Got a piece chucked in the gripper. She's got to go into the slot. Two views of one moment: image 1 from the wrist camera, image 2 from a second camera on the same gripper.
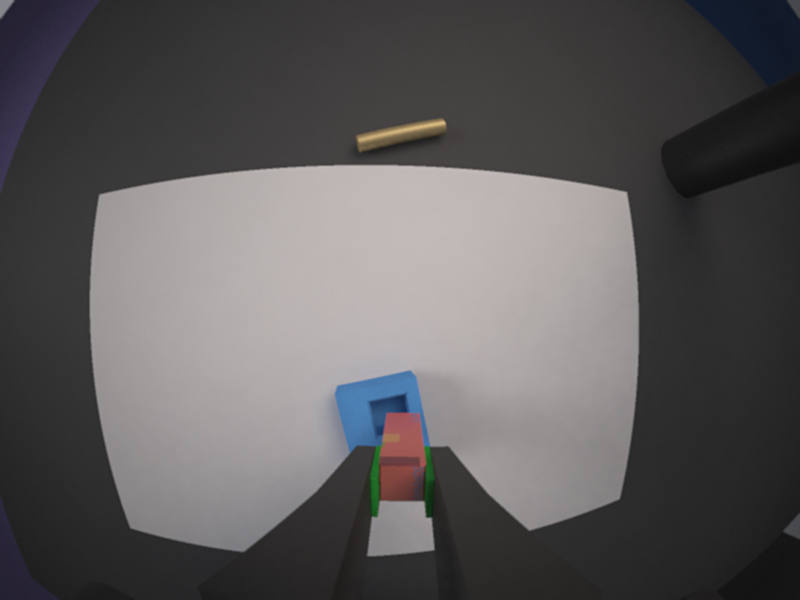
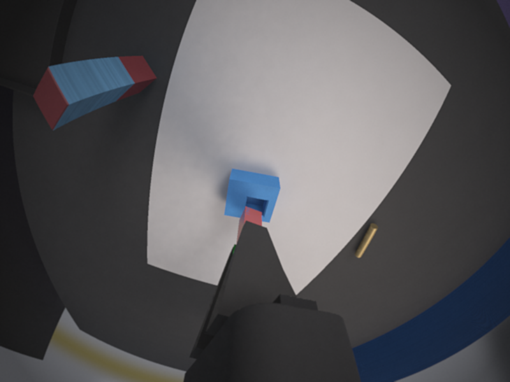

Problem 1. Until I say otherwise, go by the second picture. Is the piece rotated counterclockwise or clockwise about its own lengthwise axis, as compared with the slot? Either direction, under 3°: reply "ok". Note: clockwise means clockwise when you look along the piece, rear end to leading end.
clockwise

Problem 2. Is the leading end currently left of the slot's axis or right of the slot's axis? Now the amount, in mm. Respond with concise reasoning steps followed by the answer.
Leading end at (250, 215), slot at (255, 207)
Gap along the axis ≈ 8.5 mm
Pushed straight in, it lands at (250, 209)
Its miss has a component of 4.6 px left
Scale that way ≈ 1.11 px/mm
Offset = 4.6 / 1.11 = 4.1 mm
Answer: left, 4.1 mm

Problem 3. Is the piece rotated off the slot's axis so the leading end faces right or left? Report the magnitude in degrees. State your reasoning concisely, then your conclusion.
Leading end at (250, 215)
10 mm back along its center line: (250, 222)
If it were straight, that would be at (249, 223)
The difference has a component of 0.1 px right
At about 1.2 px/mm, that's 0.1 / 1.2 = 0.1 mm
Its rear end leans asin(0.1 / 10) = 1° that way, so its leading end points left
Answer: left, 1°
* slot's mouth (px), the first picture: (392, 416)
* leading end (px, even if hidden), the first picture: (402, 427)
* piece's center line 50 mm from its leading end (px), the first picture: (402, 483)
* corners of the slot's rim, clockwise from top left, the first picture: (369, 403), (406, 395), (413, 428), (377, 437)
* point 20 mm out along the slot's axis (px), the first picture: (396, 430)
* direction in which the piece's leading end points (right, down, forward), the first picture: [0.01, 0.00, 1.00]
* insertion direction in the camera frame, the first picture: [-0.12, 0.03, 0.99]
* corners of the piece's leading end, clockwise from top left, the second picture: (245, 206), (260, 212), (254, 224), (240, 219)
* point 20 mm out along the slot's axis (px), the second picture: (254, 222)
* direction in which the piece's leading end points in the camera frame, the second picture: [0.01, -0.43, 0.90]
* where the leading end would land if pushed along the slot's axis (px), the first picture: (400, 421)

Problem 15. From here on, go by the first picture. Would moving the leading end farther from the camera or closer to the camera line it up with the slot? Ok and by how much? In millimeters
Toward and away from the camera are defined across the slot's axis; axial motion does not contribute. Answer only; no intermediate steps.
closer, 4.0 mm

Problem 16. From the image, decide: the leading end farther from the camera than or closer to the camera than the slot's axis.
farther
